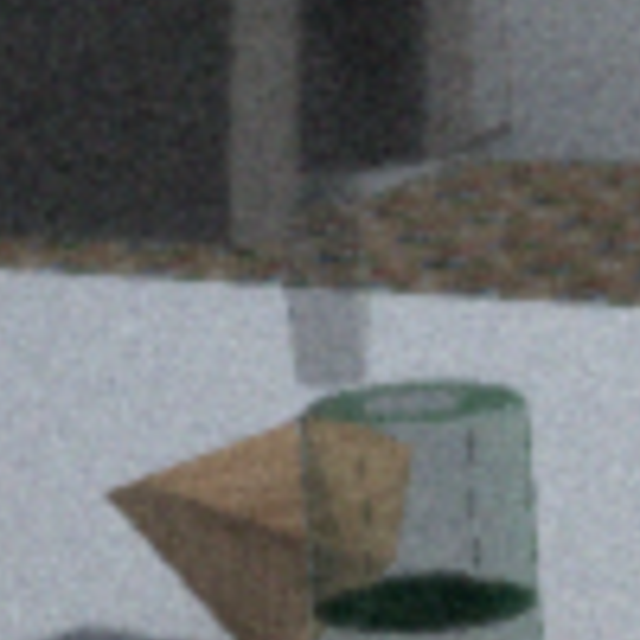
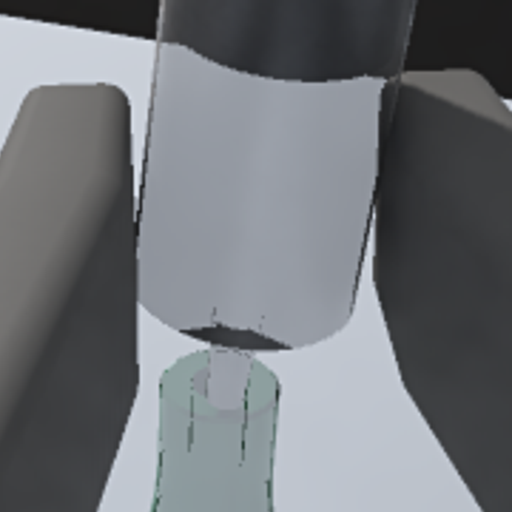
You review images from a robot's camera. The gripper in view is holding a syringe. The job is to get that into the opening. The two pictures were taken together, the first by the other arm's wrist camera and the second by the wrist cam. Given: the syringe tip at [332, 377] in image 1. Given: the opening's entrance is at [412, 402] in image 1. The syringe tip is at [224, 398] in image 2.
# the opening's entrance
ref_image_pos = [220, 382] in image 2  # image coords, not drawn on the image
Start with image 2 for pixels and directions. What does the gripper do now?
Swing the syringe's tail end 4 degrees to the left, pivoting on its tip. Move the syringe 4 mm further from the camera. Then slide it straight in.
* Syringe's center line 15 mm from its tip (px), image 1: [310, 64]
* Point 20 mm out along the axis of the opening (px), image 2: [231, 189]
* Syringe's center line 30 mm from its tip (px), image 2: [273, 86]
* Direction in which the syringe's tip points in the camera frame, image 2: [-0.10, 0.85, 0.52]
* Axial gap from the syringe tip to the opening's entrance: 1 mm
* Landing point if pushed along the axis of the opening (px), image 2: [223, 409]
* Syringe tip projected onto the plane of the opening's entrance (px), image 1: [334, 403]
